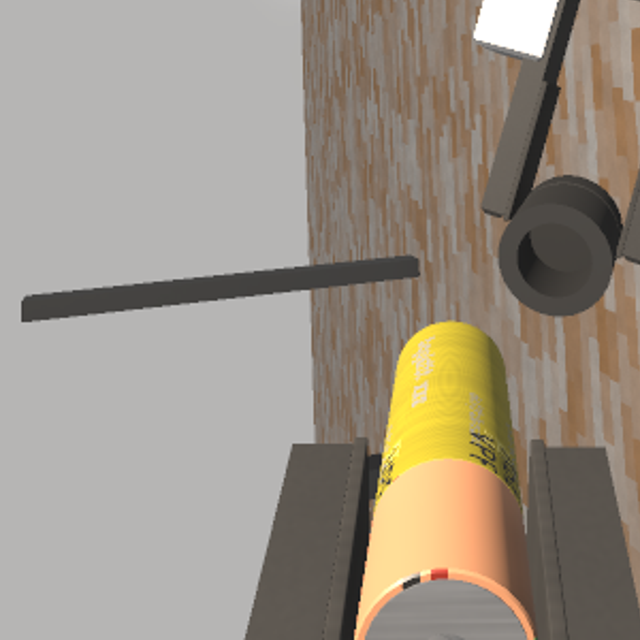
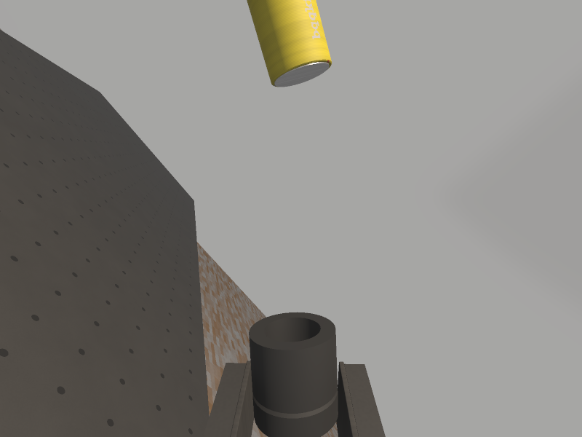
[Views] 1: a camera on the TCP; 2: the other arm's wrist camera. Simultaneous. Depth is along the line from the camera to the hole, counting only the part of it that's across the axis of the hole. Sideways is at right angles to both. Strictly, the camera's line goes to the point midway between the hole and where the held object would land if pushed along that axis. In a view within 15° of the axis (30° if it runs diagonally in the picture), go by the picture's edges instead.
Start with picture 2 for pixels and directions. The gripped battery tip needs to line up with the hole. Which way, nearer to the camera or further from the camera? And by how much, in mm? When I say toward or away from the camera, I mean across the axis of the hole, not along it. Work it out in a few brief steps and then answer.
Picture 2: tip at (301, 75), hole at (292, 328)
Picture 1: tip at (451, 373), hole at (554, 260)
Let g be the gap along the axis, d the offset away from picture 2's camera, and s the offset to the right in picture 2
s ≈ 5.0 mm
In picture 2 it looks 54.3 mm out along the axis: 0.91 g + 0.41 d - 0.01 s = 54.3
In picture 1 it looks 19.1 mm out along the axis: 0.36 g + 0.92 d + 0.17 s = 19.1
Solving: g = 61.7 mm, d = -4.3 mm
Answer: 4.3 mm further

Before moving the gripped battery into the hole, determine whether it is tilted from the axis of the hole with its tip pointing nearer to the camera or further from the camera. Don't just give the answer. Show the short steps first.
Tip at (301, 75)
10 mm back along its center line: (288, 29)
If it were straight, that would be at (299, 29)
The difference has a component of 2.3 px nearer to the camera
At about 2.42 px/mm, that's 2.3 / 2.42 = 1.0 mm
Its rear end leans asin(1.0 / 10) = 6° that way, so its tip points further from the camera
Answer: Further

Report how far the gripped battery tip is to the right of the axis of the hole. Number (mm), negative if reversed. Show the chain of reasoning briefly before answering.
Tip at (301, 75), hole at (292, 328)
Gap along the axis ≈ 61.5 mm
Pushed straight in, it lands at (312, 335)
Its miss has a component of 19.7 px to the right
Scale that way ≈ 3.92 px/mm
Offset = 19.7 / 3.92 = 5.0 mm
Answer: 5.0

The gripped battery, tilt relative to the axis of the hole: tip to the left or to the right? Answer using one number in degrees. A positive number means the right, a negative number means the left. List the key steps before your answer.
Tip at (301, 75)
10 mm back along its center line: (288, 29)
If it were straight, that would be at (299, 29)
The difference has a component of 11.1 px to the left
At about 4.5 px/mm, that's 11.1 / 4.5 = 2.5 mm
Its rear end leans asin(2.5 / 10) = 14° that way, so its tip points to the right
Answer: 14
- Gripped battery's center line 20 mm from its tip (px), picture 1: (449, 454)
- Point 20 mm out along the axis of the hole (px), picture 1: (536, 298)
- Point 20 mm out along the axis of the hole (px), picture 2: (288, 253)
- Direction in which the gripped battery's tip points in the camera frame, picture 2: [0.29, 0.94, 0.19]
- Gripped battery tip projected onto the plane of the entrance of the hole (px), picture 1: (535, 230)
